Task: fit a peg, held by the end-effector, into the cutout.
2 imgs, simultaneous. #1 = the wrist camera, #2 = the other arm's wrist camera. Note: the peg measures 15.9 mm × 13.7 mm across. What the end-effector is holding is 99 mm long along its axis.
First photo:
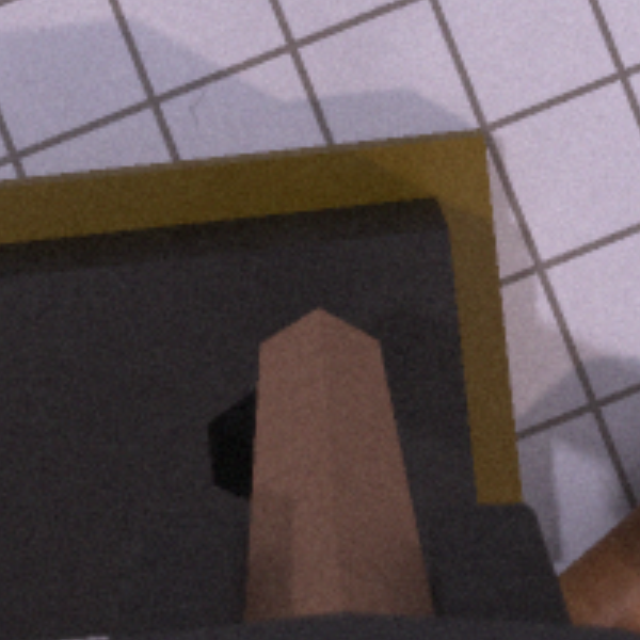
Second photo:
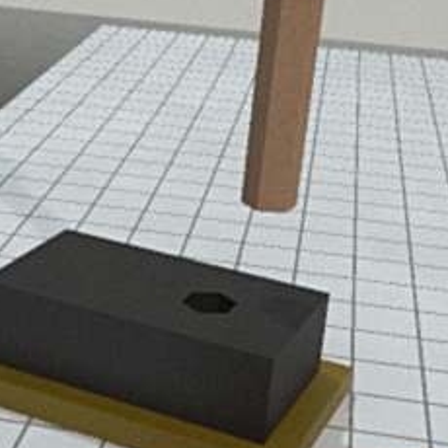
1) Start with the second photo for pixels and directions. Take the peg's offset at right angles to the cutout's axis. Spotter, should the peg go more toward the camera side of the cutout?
Yes
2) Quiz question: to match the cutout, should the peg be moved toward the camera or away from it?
Toward it
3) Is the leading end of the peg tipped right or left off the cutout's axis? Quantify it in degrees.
1 degree left
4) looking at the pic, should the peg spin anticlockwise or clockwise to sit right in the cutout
anticlockwise
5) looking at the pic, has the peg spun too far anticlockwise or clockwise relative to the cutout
clockwise
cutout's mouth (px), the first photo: (263, 448)
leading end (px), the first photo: (320, 376)
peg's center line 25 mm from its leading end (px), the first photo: (324, 440)
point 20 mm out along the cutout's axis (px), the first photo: (259, 499)
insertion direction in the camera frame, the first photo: [-0.02, 0.01, 1.00]
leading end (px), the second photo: (268, 203)
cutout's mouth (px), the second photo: (209, 302)
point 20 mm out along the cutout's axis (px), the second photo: (215, 236)
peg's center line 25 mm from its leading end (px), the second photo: (279, 117)
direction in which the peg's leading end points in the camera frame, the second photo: [-0.08, 0.92, 0.37]
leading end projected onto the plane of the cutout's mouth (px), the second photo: (259, 290)
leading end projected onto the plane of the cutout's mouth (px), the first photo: (319, 322)
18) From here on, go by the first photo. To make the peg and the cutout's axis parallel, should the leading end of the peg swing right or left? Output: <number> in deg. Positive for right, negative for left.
1
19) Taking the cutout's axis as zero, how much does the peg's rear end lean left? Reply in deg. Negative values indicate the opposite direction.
-1
